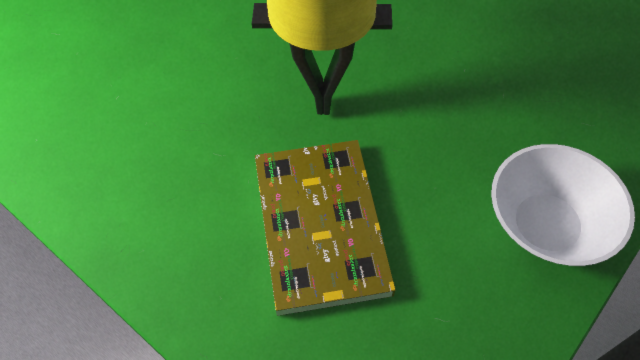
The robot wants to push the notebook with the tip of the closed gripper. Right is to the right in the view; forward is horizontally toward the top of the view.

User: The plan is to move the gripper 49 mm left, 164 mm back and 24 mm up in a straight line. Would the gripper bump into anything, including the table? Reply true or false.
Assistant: false
